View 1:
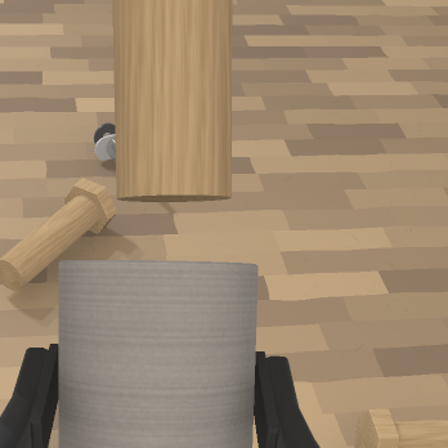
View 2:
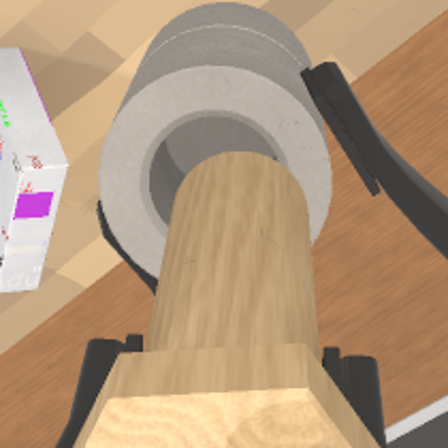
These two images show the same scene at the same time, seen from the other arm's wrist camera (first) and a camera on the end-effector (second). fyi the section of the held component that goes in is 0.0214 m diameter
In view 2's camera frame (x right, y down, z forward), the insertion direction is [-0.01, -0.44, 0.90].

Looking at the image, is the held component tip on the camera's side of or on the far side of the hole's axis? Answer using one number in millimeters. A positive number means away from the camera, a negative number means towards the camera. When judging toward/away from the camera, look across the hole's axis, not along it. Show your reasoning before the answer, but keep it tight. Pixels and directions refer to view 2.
View 2: tip at [240, 217], hole at [215, 185]
View 1: tip at [174, 198], hole at [158, 262]
Let g be the gap along the axis, d the offset away from view 2's camera, and s the offset to the right in view 2
s ≈ 4.5 mm
In view 2 it looks 4.4 mm out along the axis: 0.27 g + 0.96 d - 0.04 s = 4.4
In view 1 it looks 11.9 mm out along the axis: 1.0 g + 0.02 d + 0.01 s = 11.9
Solving: g = 11.8 mm, d = 1.4 mm
So: 1.4
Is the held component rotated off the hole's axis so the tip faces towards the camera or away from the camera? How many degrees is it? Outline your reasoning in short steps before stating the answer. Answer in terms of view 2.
Tip at [240, 217]
50 mm back along its center line: [232, 355]
If it were straight, that would be at [233, 336]
The difference has a component of 18.7 px away from the camera
At about 7.53 px/mm, that's 18.7 / 7.53 = 2.5 mm
Its rear end leans asin(2.5 / 50) = 3° that way, so its tip points towards the camera
So: towards, 3 deg
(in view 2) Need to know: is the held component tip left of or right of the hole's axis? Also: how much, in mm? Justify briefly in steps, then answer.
Tip at [240, 217], hole at [215, 185]
Gap along the axis ≈ 11.8 mm
Pushed straight in, it lands at [241, 196]
Its miss has a component of 27.6 px right
Scale that way ≈ 6.07 px/mm
Offset = 27.6 / 6.07 = 4.5 mm
So: right, 4.5 mm
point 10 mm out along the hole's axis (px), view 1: [159, 210]
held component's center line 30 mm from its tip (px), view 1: [172, 28]
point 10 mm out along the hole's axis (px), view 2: [213, 202]
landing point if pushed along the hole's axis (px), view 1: [172, 262]
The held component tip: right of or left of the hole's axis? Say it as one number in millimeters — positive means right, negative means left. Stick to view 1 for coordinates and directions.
2.8
